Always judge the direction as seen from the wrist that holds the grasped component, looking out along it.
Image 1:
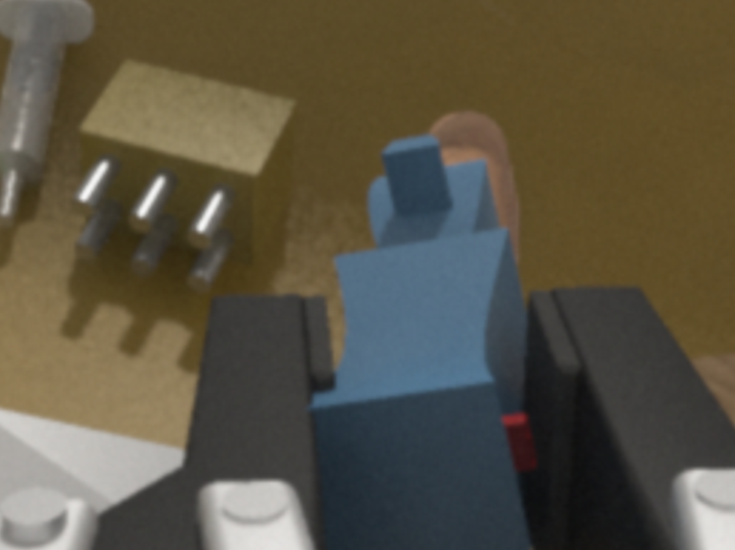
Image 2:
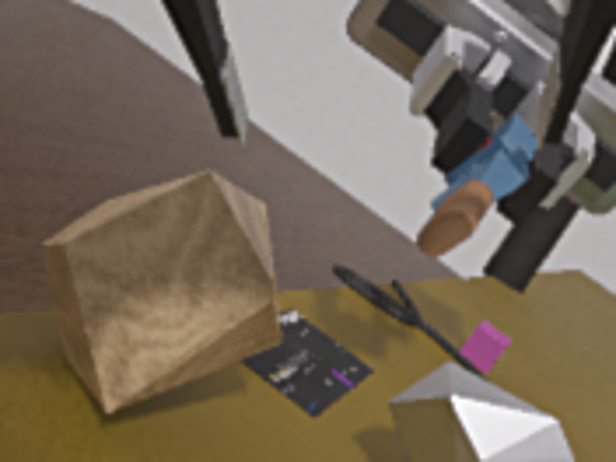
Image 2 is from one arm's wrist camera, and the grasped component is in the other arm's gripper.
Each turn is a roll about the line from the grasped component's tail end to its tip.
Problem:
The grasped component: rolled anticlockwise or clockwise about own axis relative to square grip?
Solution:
Anticlockwise

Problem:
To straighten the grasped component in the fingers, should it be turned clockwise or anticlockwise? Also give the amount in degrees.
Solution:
13.3 deg clockwise

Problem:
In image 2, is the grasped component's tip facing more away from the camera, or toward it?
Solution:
Toward
